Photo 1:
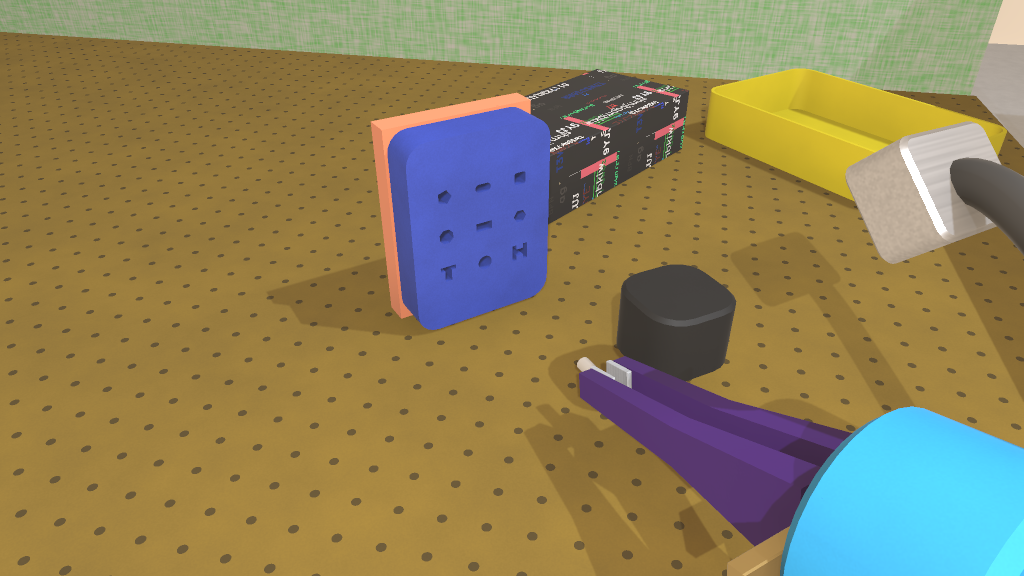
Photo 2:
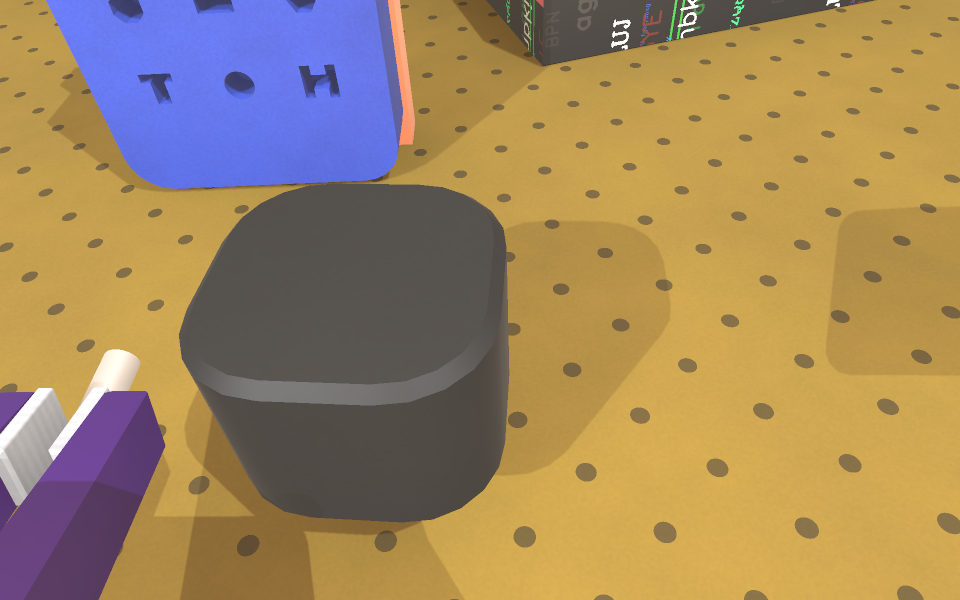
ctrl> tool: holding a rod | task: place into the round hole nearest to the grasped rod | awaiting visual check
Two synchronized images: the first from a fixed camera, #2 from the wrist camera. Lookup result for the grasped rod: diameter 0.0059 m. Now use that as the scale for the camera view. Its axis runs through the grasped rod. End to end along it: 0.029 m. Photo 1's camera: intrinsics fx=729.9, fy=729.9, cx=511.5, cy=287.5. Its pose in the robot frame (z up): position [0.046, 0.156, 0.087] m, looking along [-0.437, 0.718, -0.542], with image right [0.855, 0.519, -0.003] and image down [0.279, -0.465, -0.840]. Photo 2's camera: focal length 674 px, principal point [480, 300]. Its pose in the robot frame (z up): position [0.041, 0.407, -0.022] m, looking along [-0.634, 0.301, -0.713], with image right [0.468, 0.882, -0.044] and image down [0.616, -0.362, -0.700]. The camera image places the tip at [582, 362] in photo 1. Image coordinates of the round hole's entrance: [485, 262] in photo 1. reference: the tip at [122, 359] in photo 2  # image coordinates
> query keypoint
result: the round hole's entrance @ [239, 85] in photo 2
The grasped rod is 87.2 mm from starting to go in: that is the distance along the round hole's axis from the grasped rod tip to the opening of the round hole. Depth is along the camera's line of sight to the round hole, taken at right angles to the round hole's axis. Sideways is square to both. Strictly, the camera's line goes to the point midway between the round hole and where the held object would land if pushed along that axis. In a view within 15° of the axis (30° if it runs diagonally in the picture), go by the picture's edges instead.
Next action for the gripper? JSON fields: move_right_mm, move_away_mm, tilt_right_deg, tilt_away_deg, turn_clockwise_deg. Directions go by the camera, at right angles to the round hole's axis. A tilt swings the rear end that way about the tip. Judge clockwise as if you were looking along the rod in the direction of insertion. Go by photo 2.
{"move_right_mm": -2.4, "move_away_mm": -5.4, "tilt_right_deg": 0, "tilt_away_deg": -2, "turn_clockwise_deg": 0}
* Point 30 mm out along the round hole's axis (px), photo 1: [515, 289]
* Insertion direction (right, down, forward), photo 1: [-0.52, -0.46, 0.72]
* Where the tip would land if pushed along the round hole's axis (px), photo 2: [241, 105]
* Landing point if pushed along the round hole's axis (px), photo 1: [483, 272]
